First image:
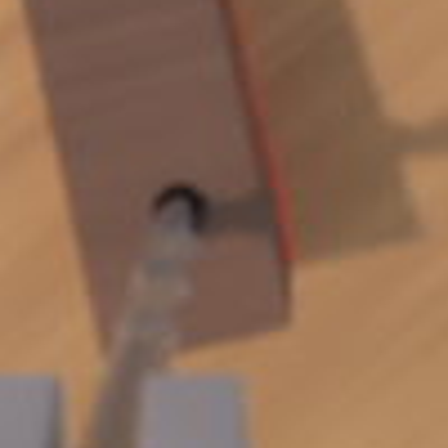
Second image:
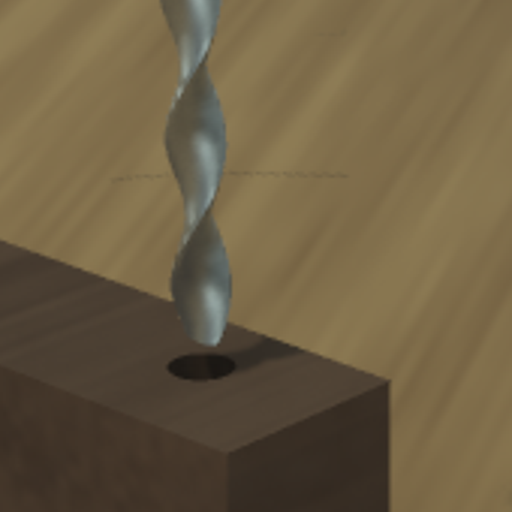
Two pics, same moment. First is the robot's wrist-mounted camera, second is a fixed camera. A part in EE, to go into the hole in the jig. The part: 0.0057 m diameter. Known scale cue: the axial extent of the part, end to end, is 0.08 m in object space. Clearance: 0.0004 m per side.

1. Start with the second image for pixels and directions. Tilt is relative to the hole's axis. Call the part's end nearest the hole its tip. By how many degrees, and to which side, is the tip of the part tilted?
2° to the right
